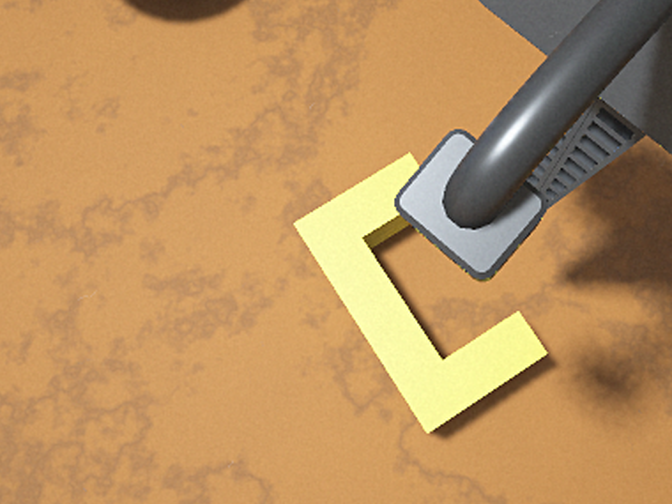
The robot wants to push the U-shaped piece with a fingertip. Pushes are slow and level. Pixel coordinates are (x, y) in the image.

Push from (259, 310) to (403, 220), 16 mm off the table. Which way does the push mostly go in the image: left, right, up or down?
right

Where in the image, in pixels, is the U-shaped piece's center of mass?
(405, 300)

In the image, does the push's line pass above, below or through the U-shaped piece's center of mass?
Above it

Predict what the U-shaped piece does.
It slides, and turns clockwise by about 40° (seen from above).
